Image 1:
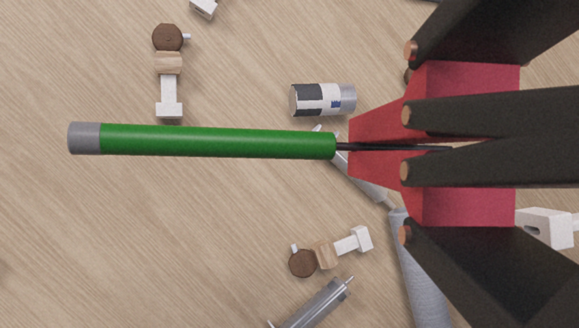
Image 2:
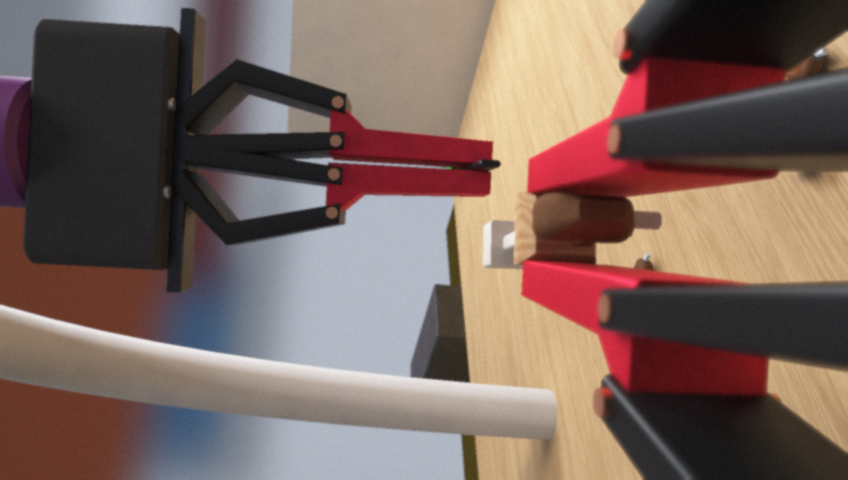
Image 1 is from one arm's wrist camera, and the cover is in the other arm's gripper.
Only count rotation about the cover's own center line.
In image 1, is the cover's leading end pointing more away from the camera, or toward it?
toward
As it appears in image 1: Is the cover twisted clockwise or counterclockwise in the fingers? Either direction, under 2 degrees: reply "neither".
neither
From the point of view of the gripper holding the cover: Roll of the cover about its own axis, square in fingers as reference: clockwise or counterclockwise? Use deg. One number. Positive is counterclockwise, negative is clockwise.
0
